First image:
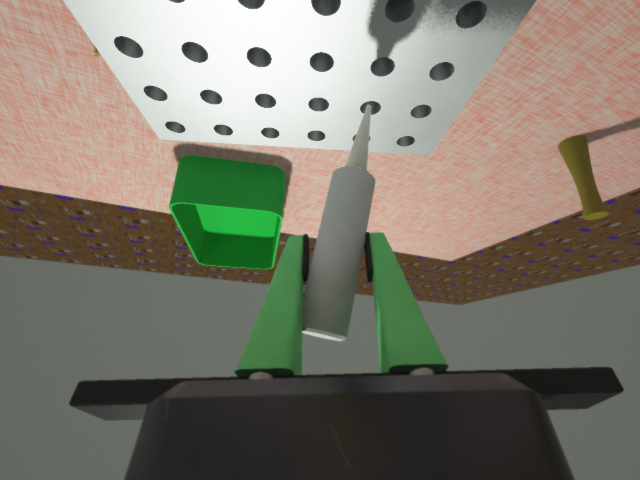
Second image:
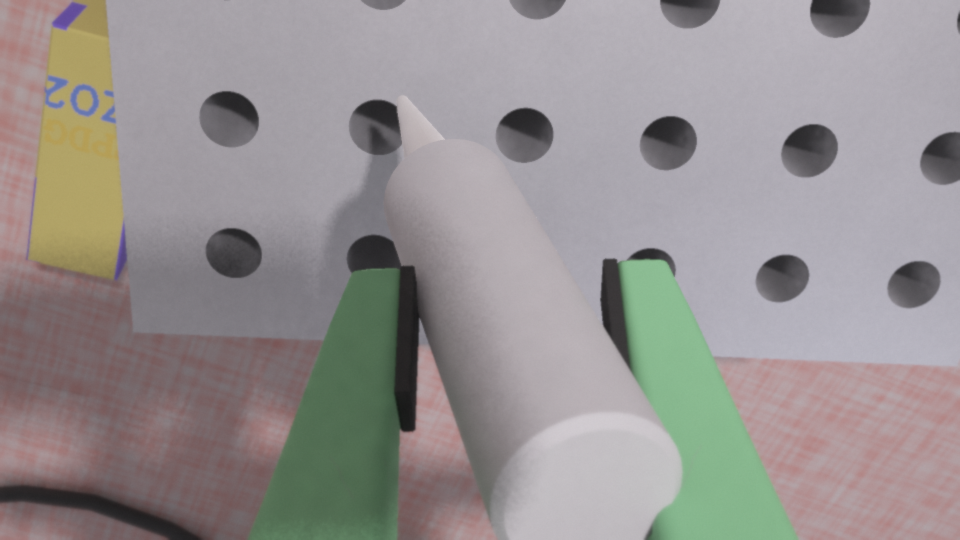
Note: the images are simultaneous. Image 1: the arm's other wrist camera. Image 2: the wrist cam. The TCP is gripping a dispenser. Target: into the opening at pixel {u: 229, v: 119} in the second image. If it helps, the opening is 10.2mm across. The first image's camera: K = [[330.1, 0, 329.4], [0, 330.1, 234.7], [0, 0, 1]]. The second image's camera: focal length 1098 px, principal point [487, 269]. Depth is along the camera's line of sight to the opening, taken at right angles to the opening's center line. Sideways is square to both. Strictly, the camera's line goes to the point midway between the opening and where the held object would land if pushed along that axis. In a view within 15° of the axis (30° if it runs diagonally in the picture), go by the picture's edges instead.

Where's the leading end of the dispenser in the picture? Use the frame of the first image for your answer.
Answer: [369, 106]
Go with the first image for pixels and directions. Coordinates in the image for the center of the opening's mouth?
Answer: [441, 71]
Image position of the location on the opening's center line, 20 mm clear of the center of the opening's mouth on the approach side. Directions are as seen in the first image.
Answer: [446, 110]
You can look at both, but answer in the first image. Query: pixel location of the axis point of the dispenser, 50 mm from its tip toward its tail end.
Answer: [347, 207]
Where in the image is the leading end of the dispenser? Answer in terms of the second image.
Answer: [402, 101]
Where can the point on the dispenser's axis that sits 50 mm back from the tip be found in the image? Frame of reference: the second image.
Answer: [469, 244]
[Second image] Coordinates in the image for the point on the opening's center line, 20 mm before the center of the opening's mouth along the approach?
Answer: [207, 160]
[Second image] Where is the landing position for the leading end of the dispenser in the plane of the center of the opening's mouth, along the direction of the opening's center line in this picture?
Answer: [404, 78]
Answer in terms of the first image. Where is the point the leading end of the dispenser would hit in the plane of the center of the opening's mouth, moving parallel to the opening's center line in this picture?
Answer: [368, 82]
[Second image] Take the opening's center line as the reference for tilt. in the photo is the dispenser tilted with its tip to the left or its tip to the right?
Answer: left
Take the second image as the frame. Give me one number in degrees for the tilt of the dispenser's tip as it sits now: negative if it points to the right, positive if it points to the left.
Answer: +11°
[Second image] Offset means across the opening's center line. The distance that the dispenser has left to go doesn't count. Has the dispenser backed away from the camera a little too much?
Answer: No
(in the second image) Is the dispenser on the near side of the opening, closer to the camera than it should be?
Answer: Yes
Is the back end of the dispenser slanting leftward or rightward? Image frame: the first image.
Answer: It slants leftward.
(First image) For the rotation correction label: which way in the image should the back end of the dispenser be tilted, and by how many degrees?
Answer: Right, 10°
